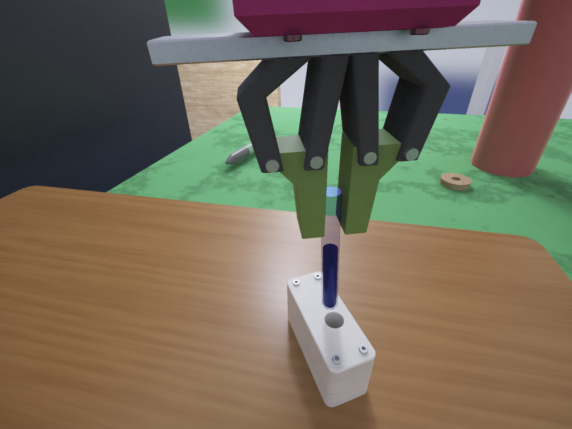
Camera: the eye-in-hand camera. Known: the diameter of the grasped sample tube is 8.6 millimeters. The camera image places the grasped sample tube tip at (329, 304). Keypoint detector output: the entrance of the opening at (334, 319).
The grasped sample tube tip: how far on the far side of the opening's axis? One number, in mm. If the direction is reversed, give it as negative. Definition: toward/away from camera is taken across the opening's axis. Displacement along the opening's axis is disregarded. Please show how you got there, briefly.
Tip at (329, 304), opening at (334, 319)
Gap along the axis ≈ 8.3 mm
Pushed straight in, it lands at (328, 314)
Its miss has a component of 4.9 px further from the camera
Scale that way ≈ 1.49 px/mm
Offset = 4.9 / 1.49 = 3.3 mm
=> 3.3

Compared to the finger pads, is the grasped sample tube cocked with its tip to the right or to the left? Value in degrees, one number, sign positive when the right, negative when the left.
2

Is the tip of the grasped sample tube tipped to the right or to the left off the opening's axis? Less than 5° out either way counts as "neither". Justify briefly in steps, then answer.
Tip at (329, 304)
50 mm back along its center line: (330, 229)
If it were straight, that would be at (336, 228)
The difference has a component of 5.6 px to the left
At about 2.25 px/mm, that's 5.6 / 2.25 = 2.5 mm
Its top leans asin(2.5 / 50) = 3° that way, so its tip points to the right
=> neither

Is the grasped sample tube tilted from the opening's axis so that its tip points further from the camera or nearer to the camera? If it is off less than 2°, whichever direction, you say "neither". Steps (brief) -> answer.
Tip at (329, 304)
50 mm back along its center line: (330, 229)
If it were straight, that would be at (336, 228)
The difference has a component of 0.9 px nearer to the camera
At about 1.28 px/mm, that's 0.9 / 1.28 = 0.7 mm
Its top leans asin(0.7 / 50) = 1° that way, so its tip points further from the camera
=> neither

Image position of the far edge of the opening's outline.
(334, 311)

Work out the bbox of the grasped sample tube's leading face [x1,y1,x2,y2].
[322, 298, 336, 309]

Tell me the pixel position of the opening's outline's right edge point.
(344, 321)

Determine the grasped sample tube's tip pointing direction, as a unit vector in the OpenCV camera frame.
[0.07, 0.84, 0.54]

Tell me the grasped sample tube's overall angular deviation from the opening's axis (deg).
3°
